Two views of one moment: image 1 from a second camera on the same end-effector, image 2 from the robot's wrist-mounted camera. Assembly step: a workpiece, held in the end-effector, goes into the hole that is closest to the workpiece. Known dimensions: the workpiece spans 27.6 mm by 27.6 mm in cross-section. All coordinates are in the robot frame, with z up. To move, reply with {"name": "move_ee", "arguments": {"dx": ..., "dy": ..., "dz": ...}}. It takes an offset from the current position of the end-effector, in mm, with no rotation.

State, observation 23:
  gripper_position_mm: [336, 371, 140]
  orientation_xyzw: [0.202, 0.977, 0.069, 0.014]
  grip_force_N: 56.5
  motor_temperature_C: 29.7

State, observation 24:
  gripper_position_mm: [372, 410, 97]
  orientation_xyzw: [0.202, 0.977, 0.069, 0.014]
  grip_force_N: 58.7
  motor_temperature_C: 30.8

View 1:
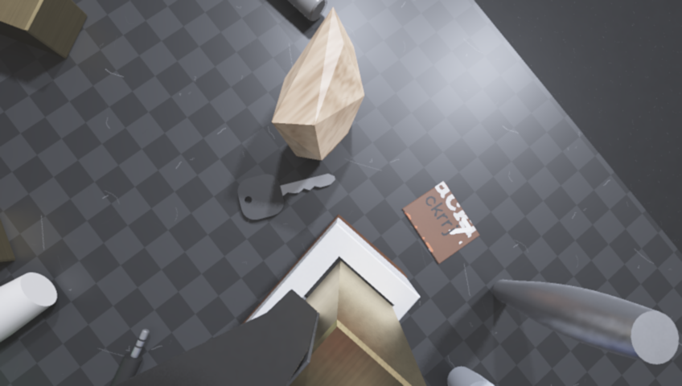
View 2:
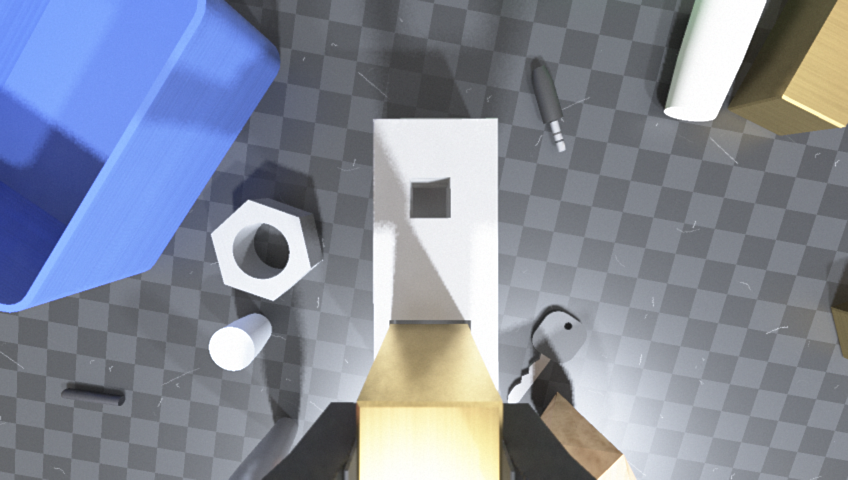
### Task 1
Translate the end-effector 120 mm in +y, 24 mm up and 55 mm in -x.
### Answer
{"name": "move_ee", "arguments": {"dx": -55, "dy": 120, "dz": 24}}
